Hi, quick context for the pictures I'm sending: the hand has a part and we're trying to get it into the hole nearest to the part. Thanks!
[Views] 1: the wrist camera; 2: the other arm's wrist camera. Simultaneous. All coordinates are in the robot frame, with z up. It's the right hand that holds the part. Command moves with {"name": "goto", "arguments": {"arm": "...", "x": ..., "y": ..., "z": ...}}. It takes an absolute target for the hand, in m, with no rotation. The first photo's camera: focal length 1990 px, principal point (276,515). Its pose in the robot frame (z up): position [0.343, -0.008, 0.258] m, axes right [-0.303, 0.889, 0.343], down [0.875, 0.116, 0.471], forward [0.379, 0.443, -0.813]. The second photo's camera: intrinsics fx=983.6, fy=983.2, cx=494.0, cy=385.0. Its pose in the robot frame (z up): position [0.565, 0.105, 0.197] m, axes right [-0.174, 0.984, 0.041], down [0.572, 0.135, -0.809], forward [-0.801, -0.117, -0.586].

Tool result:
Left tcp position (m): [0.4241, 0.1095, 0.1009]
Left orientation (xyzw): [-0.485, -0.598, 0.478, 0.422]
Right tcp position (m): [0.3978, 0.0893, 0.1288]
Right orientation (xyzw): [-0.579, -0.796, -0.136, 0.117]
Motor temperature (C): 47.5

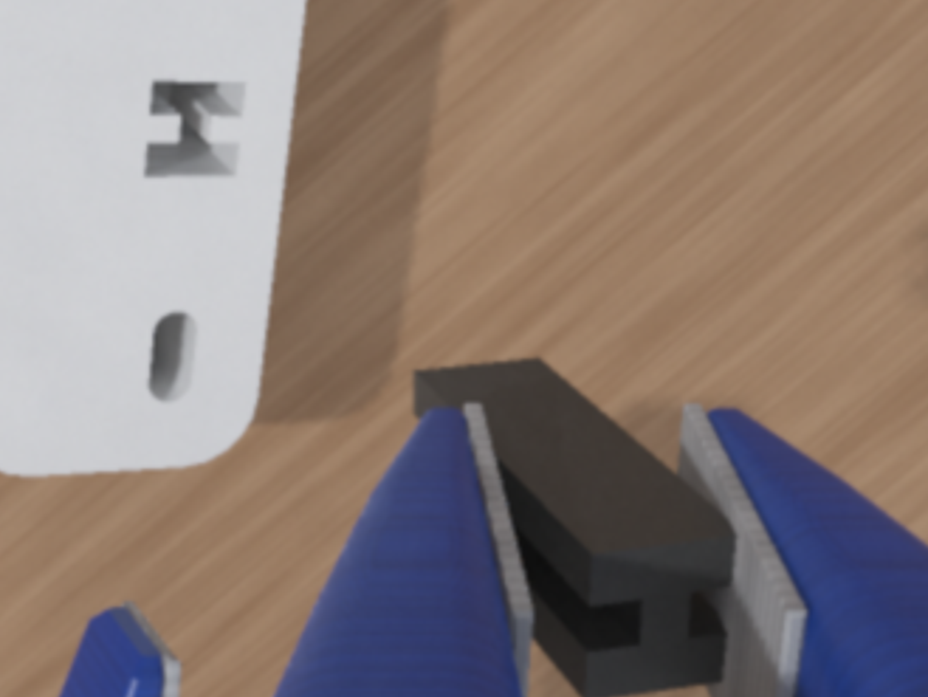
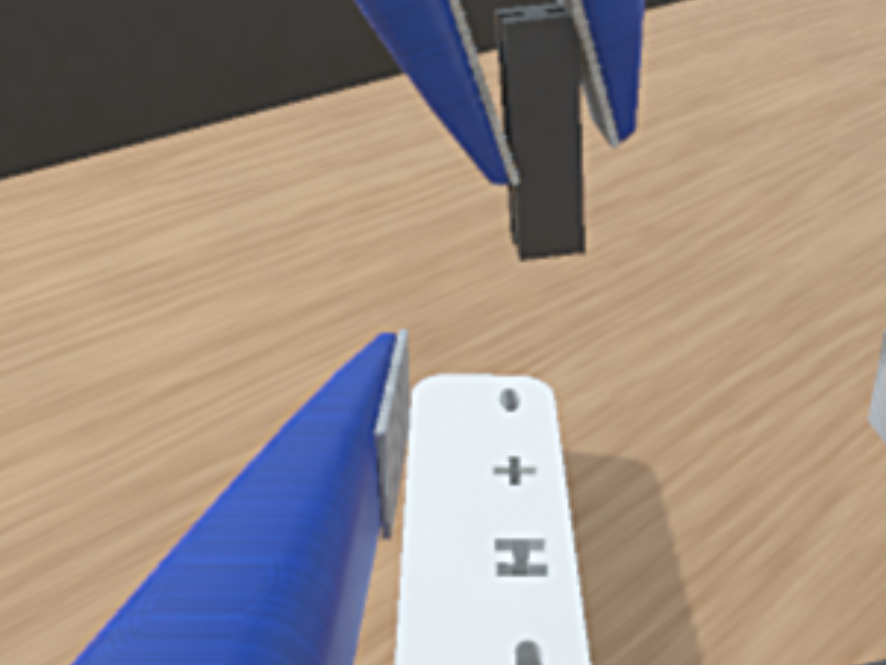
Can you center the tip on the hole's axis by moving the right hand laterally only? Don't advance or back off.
{"name": "goto", "arguments": {"arm": "right", "x": 0.3967, "y": 0.0891, "z": 0.1288}}
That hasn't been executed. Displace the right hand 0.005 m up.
{"name": "goto", "arguments": {"arm": "right", "x": 0.3978, "y": 0.0893, "z": 0.1338}}
